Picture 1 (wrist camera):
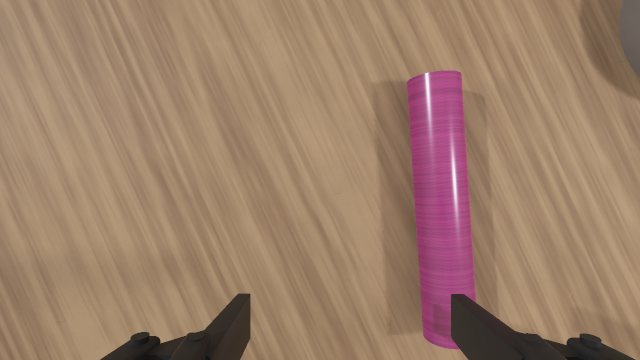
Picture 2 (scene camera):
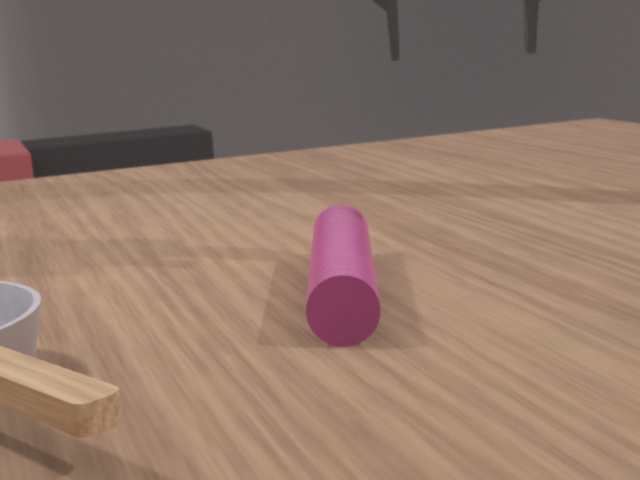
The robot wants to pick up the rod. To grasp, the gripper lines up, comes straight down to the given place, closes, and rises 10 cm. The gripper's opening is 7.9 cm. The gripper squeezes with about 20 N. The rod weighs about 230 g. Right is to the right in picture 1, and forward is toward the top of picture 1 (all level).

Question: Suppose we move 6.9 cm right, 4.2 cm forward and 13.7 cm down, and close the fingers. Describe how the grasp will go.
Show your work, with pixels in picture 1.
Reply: Open fingertips: (372, 193) and (470, 193)
Their height above the table: 0.8 cm
Way in: clear.
The fingers overlap it by 3.2 cm from their tips.
Width at the pads: 4.1 cm
Once gripped, the pads press on it head-on.
Weight: about 230 g
Center of mass: (441, 207), 1.0 cm horizontally from the middle of where it's gripped
The pads can hold that.
Answer: It's held firmly, and lifts cleanly.
